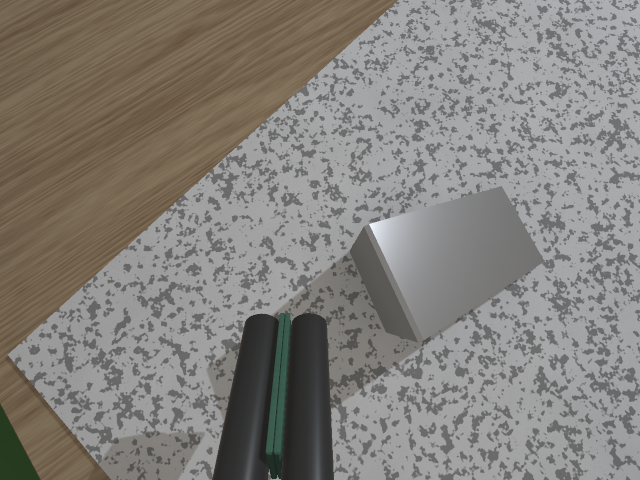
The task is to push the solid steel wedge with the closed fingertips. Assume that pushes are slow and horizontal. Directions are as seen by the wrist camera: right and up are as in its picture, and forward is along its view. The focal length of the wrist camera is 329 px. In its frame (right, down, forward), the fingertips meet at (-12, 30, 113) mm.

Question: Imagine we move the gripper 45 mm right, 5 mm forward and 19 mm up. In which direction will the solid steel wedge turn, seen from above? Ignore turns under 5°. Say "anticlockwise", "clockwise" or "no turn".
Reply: no turn

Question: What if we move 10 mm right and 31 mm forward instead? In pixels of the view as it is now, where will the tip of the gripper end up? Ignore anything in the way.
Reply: (317, 308)

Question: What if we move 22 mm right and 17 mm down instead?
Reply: (350, 378)

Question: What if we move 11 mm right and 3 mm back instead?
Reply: (319, 330)

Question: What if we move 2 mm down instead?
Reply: (286, 333)

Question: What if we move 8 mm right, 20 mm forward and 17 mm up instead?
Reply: (312, 272)

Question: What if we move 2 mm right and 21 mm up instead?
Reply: (292, 267)
